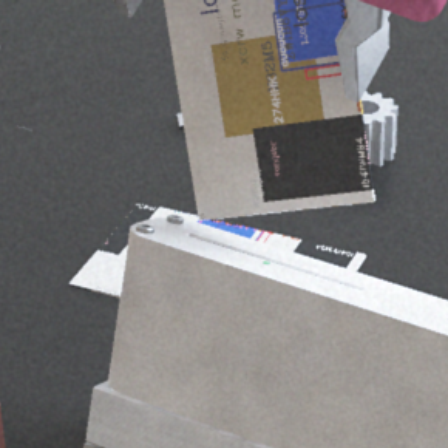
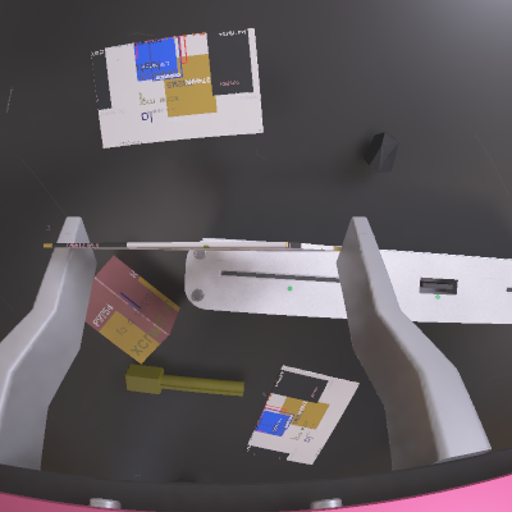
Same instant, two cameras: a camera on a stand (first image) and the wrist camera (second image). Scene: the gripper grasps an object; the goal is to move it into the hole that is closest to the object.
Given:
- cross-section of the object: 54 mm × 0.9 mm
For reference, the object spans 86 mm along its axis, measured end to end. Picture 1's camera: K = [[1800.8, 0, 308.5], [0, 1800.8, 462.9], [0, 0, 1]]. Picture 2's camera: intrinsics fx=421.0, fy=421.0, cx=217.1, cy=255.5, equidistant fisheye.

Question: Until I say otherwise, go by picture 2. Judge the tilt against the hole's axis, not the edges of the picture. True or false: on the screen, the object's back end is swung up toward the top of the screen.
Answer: True
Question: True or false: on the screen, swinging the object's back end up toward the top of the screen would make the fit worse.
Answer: True
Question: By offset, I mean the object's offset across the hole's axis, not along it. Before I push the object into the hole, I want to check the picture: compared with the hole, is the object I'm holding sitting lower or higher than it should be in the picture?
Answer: higher
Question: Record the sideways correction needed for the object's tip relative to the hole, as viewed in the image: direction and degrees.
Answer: Left, 21°
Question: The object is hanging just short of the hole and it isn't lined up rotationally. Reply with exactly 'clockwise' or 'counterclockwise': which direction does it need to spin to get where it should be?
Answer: clockwise
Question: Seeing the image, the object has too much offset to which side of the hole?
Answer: The left
